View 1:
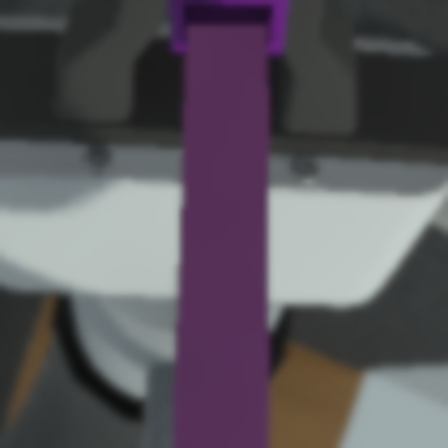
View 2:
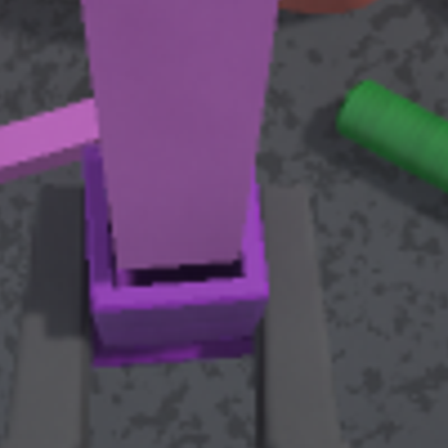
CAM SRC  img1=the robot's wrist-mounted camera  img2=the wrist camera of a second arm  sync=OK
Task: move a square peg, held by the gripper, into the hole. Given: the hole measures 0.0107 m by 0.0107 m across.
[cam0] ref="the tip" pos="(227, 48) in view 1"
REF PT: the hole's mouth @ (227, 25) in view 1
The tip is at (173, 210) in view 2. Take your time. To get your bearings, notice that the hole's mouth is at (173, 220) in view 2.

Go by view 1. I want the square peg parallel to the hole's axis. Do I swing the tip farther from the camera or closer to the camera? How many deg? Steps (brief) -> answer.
If it were straight, the square peg would be seen about 61° from end-on
It's seen about 55° from end-on
Its rear end leans 61 - 55 = 6° closer to the camera, so its tip points farther from the camera
Answer: Closer, 6°
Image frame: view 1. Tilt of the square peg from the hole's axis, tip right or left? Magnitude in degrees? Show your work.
Tip at (227, 48)
30 mm back along its center line: (222, 275)
If it were straight, that would be at (221, 284)
The difference has a component of 0.8 px right
At about 9.05 px/mm, that's 0.8 / 9.05 = 0.1 mm
Its rear end leans asin(0.1 / 30) = 0° that way
Answer: 0°
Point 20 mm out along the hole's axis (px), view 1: (224, 175)
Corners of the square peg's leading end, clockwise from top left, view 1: (187, 24), (267, 26), (264, 70), (189, 68)
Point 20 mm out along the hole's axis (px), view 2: (175, 137)
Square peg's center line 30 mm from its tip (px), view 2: (173, 3)
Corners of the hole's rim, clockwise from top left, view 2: (104, 163), (232, 154), (245, 277), (112, 288)
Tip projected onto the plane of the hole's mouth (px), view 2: (173, 220)
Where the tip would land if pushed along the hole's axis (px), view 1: (227, 25)
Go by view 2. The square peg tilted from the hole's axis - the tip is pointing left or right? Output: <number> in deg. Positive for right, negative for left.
0
